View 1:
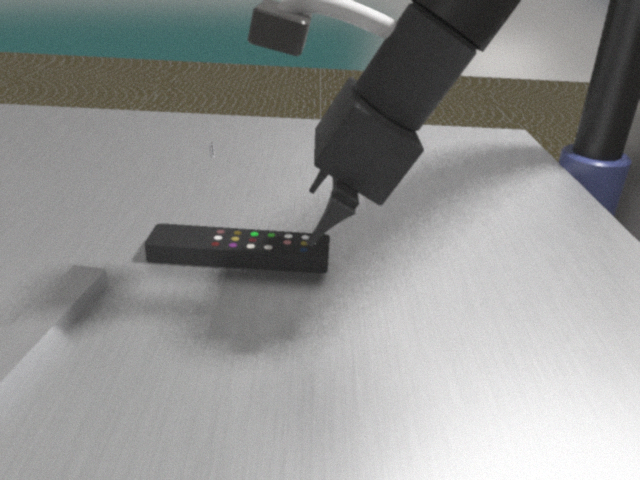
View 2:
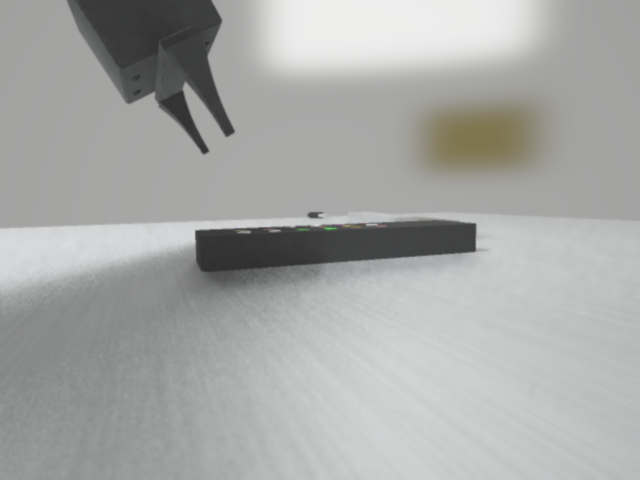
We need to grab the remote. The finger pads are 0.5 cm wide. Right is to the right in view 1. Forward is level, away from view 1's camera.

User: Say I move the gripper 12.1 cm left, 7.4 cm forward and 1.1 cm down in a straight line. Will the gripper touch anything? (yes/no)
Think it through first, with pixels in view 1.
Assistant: Path of the gripper's tip: [310, 215] to [179, 186]
Height above the table: 6.9 cm to 5.7 cm
Nothing is in the way.
Answer: no
